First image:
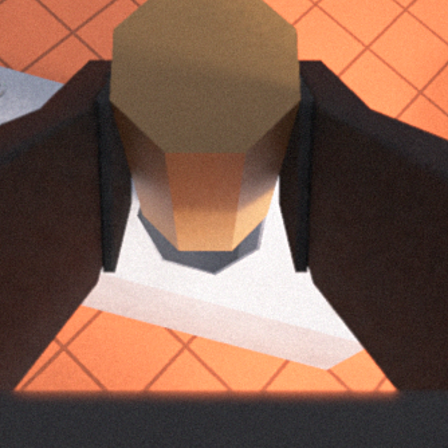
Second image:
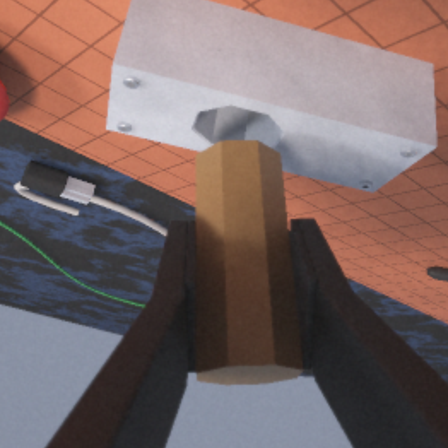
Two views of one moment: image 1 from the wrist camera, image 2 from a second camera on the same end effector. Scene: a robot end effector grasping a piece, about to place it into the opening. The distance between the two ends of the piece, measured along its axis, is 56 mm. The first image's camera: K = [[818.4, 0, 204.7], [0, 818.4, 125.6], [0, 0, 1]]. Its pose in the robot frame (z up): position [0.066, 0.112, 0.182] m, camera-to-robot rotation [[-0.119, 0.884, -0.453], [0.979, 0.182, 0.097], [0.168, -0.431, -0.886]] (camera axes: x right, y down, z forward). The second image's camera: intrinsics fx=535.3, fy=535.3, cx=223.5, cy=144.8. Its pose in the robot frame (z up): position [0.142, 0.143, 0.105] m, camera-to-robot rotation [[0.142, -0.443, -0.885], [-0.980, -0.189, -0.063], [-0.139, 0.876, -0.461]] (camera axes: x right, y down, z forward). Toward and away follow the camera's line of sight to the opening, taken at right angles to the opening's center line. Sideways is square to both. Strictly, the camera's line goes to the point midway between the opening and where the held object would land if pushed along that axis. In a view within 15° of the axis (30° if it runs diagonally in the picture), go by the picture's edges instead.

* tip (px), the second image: (237, 163)
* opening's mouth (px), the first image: (203, 207)
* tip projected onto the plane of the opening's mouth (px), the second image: (242, 131)
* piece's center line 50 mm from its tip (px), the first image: (205, 83)
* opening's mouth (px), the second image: (237, 131)
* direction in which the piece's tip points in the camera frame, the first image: [0.00, 0.35, 0.94]

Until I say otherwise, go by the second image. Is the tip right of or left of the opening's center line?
right

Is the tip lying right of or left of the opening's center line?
right

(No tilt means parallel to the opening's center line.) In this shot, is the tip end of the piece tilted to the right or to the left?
It's tilted to the left.

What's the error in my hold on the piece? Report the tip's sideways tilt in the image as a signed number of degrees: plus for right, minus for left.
-10°
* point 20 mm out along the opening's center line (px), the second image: (228, 194)
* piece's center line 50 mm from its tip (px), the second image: (247, 347)

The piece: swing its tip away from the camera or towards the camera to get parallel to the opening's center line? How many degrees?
towards, 6°

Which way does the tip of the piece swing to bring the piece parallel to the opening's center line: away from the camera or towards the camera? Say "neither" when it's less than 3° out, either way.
towards
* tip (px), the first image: (205, 189)
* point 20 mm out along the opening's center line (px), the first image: (221, 169)
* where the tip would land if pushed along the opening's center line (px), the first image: (196, 208)
